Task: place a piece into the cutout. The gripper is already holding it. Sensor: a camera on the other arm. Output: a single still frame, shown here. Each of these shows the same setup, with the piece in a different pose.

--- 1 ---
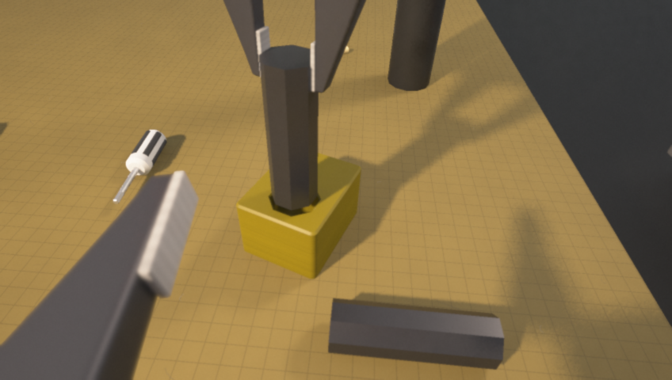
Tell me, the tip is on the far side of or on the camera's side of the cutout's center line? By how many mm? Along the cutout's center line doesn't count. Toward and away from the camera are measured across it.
0.0 mm

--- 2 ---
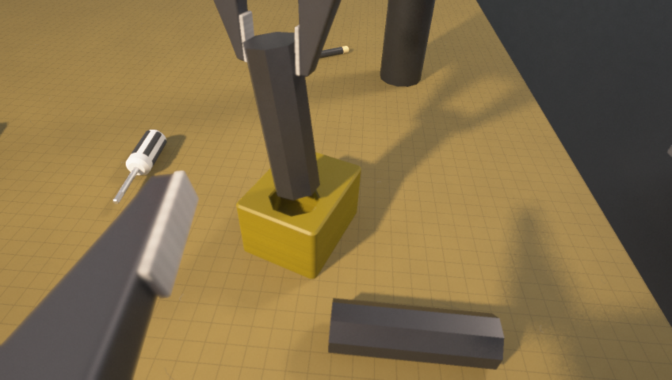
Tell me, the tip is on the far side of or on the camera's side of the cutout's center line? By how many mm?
far side, 2.9 mm

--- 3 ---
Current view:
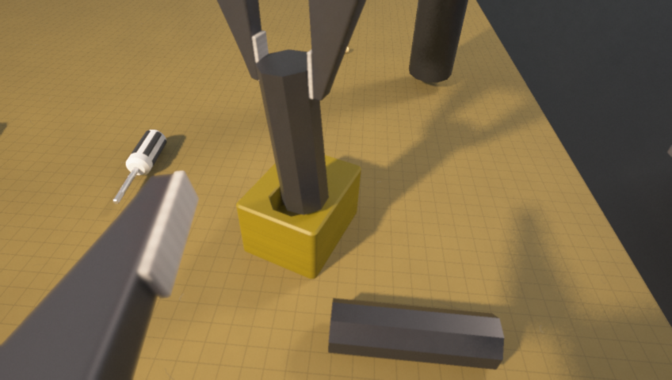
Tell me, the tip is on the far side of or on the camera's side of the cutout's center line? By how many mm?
camera's side, 3.9 mm

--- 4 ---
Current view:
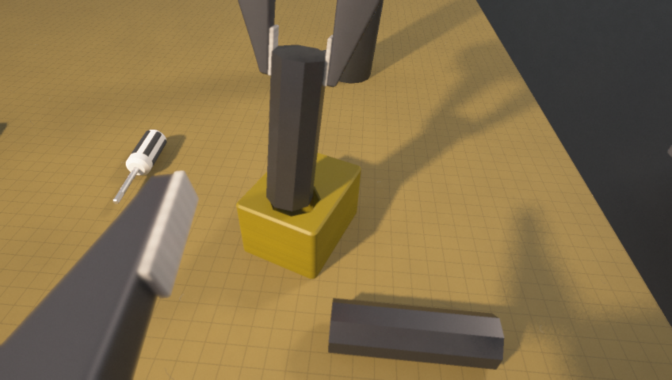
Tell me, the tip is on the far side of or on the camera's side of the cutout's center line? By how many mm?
camera's side, 1.4 mm

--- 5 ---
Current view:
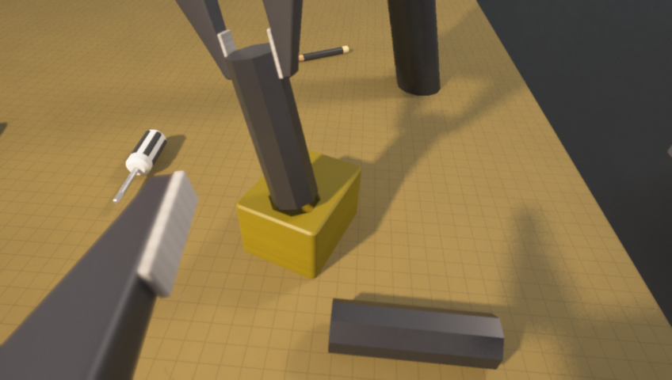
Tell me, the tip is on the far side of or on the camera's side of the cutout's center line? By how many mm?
camera's side, 3.9 mm

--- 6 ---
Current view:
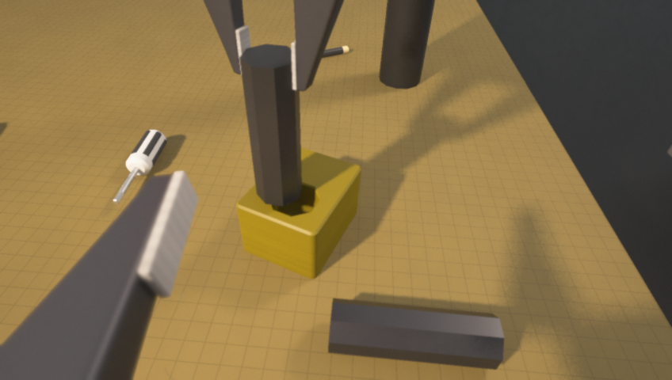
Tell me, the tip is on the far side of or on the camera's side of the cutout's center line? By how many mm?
far side, 6.2 mm

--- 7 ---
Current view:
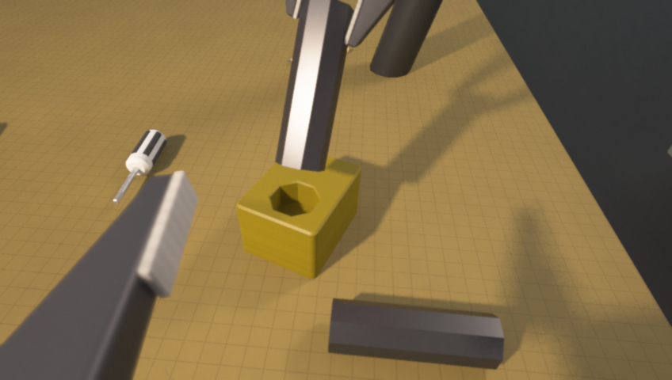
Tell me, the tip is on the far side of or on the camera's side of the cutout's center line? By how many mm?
camera's side, 5.1 mm
